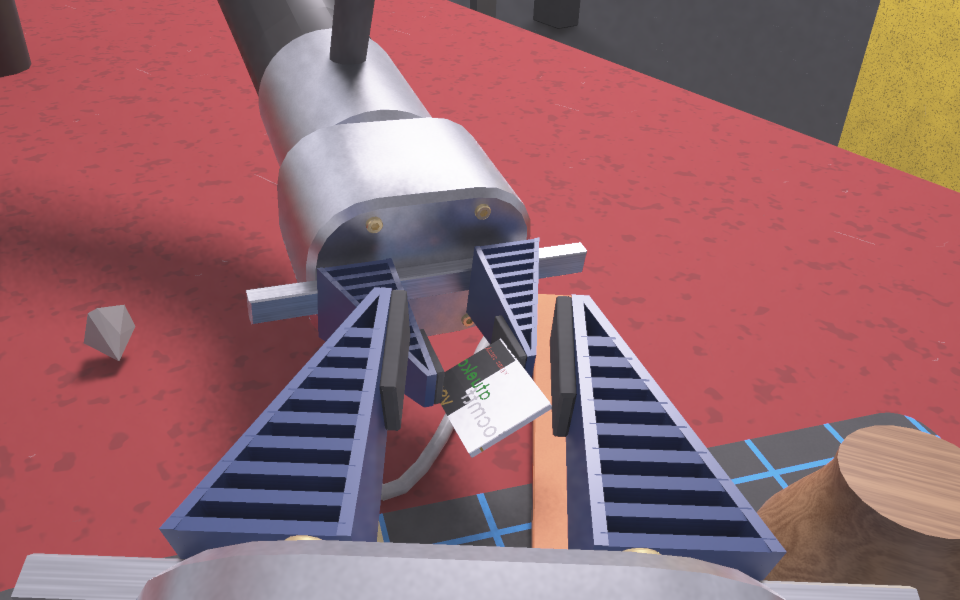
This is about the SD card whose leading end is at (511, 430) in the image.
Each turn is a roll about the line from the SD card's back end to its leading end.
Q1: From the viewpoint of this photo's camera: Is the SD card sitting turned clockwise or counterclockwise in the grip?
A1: counterclockwise

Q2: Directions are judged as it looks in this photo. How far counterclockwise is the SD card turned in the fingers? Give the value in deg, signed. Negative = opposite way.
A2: 25
